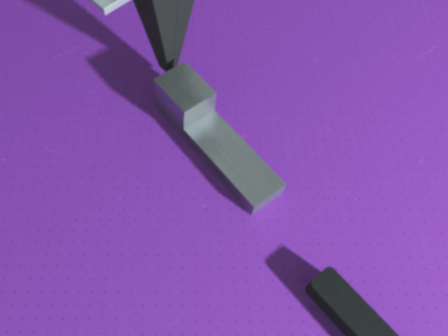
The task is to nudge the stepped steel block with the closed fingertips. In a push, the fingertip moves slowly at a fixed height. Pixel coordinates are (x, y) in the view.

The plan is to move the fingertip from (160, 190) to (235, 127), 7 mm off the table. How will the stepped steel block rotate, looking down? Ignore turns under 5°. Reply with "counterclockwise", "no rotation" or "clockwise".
counterclockwise
